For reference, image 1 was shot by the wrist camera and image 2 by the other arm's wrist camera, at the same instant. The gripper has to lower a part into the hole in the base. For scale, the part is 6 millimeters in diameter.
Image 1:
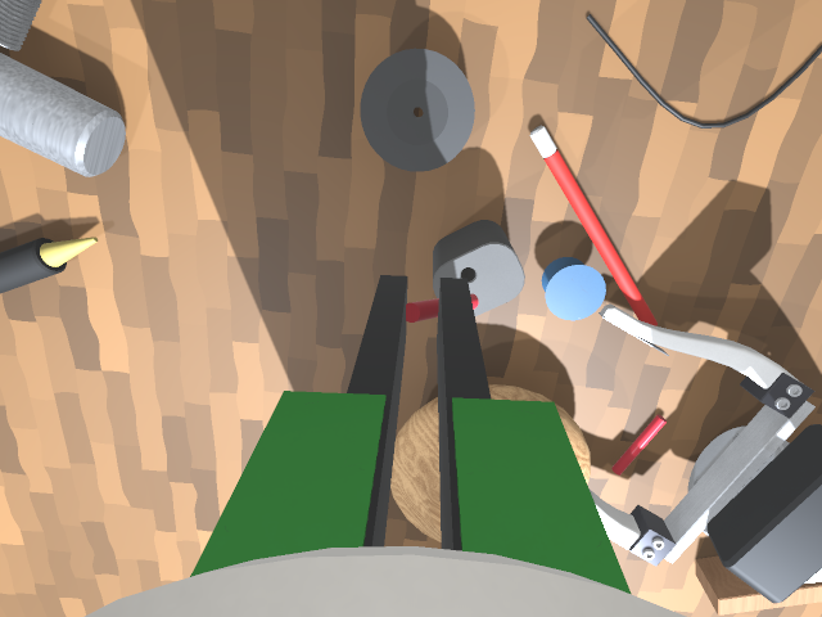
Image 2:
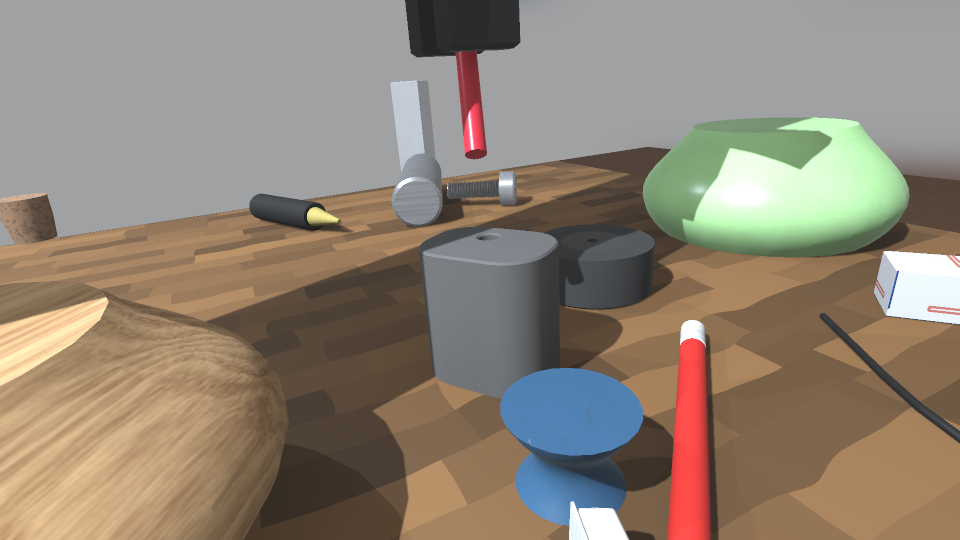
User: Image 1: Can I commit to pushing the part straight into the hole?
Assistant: Not yet. Swing the part's back end 24 degrees right and 24 degrees away from the camera, pivoting on its tip. Shift the part 0.9 mm right and 1.9 mm toward the camera. Then push it straight in.
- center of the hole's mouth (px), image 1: (468, 274)
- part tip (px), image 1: (471, 301)
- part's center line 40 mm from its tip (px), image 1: (416, 311)
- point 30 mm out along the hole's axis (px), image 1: (474, 303)
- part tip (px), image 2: (476, 154)
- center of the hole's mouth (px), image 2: (488, 236)
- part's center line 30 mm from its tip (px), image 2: (466, 56)
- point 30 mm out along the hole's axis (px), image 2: (481, 128)
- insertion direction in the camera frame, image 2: [0.07, 0.93, 0.36]
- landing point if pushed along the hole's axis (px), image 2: (481, 237)
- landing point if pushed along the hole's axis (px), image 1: (466, 279)
